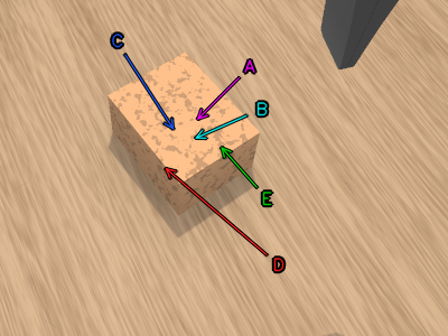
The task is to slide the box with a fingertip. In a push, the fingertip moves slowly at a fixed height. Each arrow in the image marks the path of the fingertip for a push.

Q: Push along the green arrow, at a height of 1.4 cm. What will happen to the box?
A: It slides, and turns counterclockwise by about 10° (seen from above).
